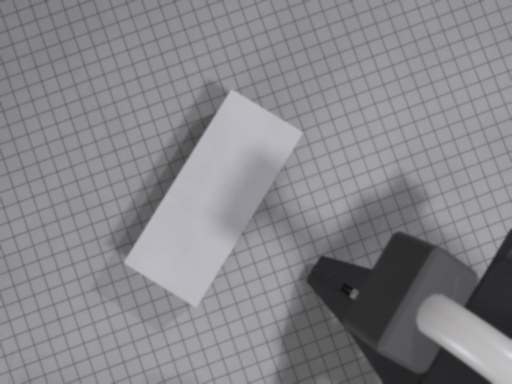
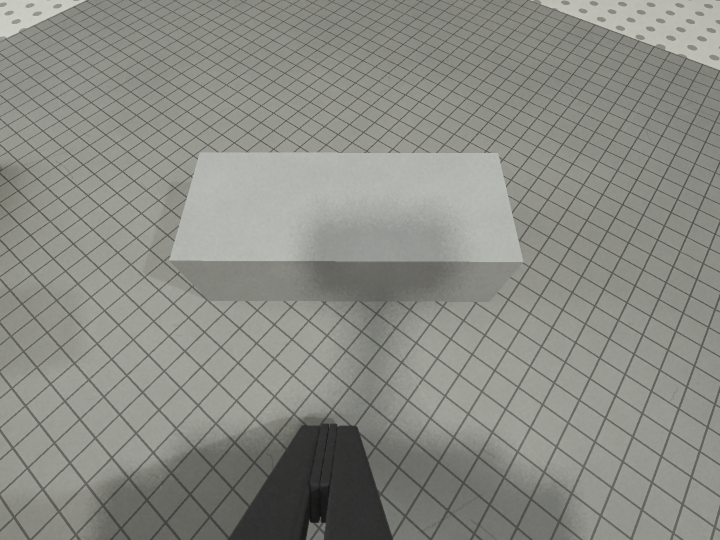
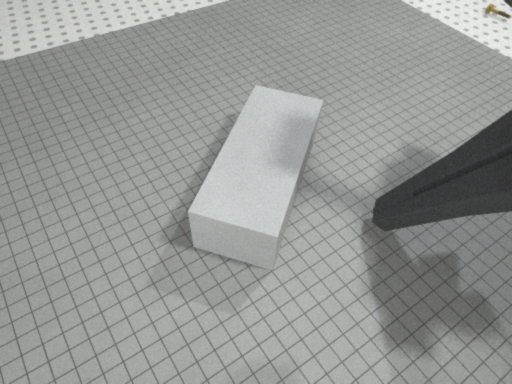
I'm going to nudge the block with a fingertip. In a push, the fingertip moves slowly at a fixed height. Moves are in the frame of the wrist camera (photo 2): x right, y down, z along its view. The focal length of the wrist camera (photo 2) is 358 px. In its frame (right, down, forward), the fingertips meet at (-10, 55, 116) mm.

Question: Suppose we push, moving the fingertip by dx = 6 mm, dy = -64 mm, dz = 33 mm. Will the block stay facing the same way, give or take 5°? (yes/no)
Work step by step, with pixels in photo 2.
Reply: The push goes from (329, 438) to (349, 248).
In photo 2, it goes mostly up.
The center of mass is at (348, 229). Projected to the push's height, it's at (349, 243).
The push's line passes through the center of mass.
Pushing up, through the center of mass, slides it with almost no turn.
Answer: yes
